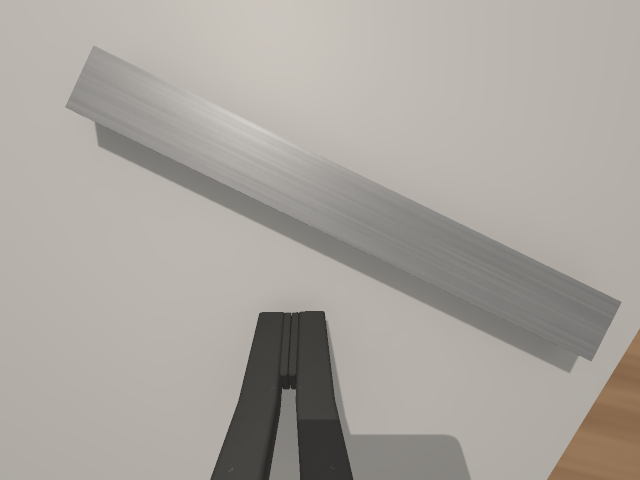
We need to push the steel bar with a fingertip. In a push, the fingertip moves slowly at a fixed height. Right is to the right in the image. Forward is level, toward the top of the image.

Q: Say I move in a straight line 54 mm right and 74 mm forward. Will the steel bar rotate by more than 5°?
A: Yes

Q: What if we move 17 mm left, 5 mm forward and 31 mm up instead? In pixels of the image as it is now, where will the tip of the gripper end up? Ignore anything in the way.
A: [213, 334]
